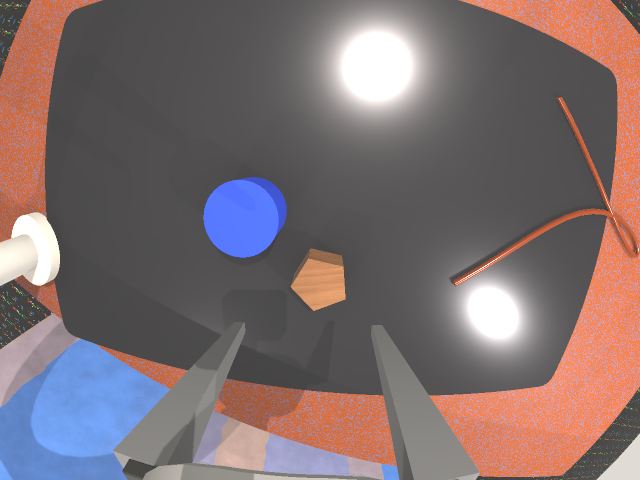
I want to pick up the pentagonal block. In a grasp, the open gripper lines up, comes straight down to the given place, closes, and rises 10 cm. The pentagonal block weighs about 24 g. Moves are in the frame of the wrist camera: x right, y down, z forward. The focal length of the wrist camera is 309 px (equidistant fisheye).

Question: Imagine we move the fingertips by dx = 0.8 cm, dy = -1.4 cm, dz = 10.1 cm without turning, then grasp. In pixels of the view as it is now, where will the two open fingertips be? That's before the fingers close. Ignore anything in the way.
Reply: [281, 278] and [361, 279]

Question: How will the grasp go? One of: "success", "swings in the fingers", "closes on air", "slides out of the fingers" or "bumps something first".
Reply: success

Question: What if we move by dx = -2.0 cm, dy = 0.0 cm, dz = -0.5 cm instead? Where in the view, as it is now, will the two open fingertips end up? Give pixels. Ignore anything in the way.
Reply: [207, 327] and [334, 332]

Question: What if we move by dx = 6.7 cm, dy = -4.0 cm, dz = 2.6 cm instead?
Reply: [362, 251] and [465, 251]

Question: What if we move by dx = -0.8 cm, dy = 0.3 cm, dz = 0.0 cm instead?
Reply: [231, 331] and [356, 335]
